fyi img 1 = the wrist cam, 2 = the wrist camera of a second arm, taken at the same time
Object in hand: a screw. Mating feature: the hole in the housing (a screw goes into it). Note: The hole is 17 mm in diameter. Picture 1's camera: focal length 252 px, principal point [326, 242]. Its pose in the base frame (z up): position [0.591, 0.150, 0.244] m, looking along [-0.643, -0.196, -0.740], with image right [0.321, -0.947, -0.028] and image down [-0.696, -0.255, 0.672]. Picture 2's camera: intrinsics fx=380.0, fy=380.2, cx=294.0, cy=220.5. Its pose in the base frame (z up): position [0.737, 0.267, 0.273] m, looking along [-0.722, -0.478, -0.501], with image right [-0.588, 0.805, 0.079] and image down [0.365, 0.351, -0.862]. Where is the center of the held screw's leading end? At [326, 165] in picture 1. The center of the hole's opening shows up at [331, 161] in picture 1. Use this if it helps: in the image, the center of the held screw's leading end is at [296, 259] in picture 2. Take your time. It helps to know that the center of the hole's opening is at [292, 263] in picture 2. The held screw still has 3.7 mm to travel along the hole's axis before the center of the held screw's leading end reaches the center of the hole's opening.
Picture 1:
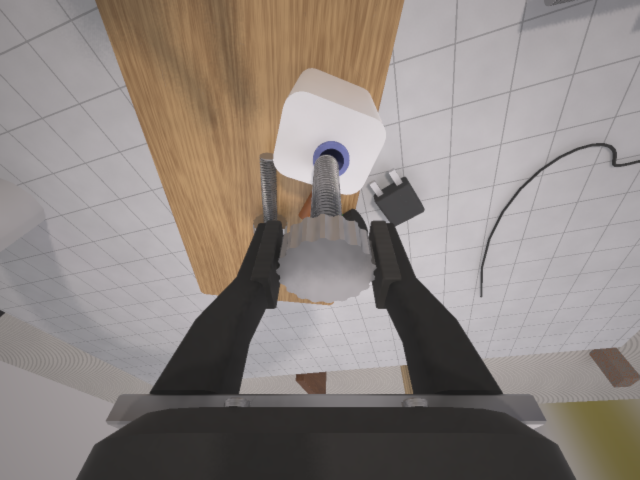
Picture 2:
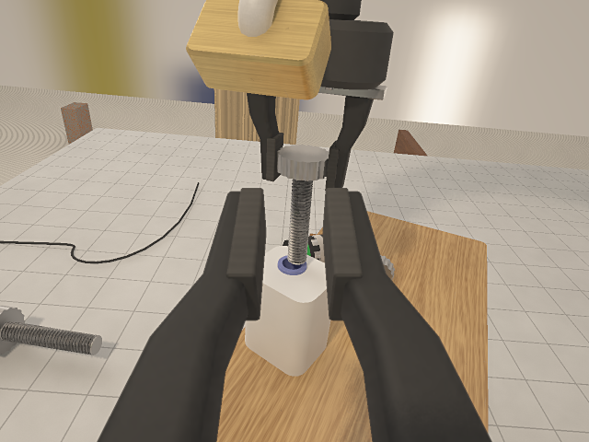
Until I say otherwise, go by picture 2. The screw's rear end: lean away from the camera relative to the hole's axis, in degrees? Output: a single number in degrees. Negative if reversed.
1
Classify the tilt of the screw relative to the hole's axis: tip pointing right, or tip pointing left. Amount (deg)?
Right, 1°
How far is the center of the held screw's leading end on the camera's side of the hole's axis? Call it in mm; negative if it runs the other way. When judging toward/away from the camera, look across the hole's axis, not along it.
-0.7
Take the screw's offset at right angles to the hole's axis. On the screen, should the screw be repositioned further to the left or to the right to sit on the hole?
It should be repositioned further to the left.
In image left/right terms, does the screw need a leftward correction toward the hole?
Yes
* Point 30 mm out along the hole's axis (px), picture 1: [330, 184]
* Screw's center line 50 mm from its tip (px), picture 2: [300, 205]
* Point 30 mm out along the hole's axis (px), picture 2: [295, 232]
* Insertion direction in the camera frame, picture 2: [-0.08, 0.86, 0.50]
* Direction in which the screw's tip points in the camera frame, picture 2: [-0.06, 0.87, 0.48]
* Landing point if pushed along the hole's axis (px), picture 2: [296, 263]
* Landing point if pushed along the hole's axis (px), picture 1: [326, 163]
